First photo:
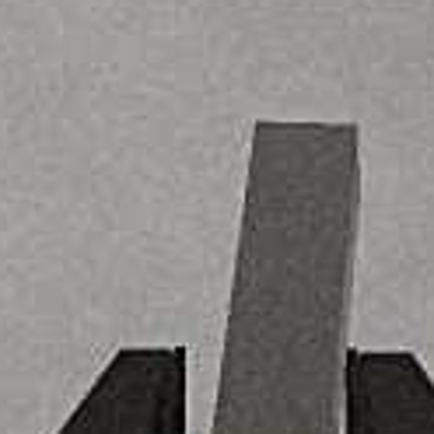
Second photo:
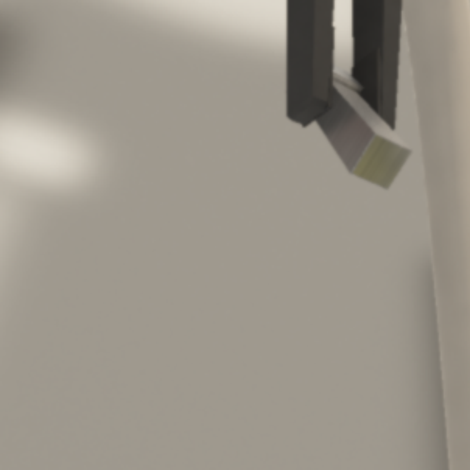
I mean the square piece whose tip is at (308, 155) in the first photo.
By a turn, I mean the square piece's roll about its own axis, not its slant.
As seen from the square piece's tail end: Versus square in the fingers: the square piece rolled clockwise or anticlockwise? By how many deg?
anticlockwise, 4 degrees

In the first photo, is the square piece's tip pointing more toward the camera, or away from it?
away

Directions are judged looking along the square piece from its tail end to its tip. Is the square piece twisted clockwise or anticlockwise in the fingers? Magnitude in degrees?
anticlockwise, 4 degrees
